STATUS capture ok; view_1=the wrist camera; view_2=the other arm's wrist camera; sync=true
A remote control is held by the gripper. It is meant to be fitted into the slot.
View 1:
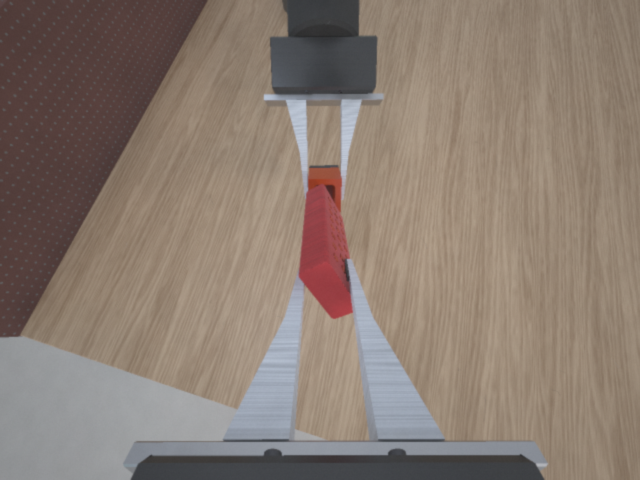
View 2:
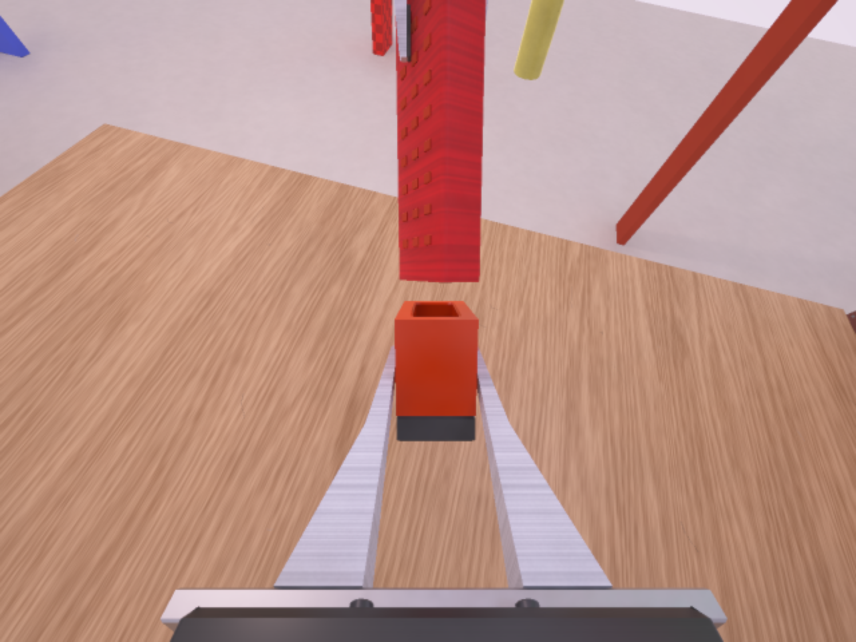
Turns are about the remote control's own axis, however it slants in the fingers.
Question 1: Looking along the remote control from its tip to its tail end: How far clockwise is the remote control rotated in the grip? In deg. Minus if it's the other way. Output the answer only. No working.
28
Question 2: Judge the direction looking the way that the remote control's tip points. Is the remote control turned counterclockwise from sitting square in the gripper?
Yes
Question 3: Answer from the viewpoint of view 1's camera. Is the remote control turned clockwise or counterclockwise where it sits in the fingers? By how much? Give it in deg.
Counterclockwise, 28°
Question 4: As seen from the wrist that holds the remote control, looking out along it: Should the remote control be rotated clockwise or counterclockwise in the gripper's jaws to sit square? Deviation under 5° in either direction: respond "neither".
Clockwise
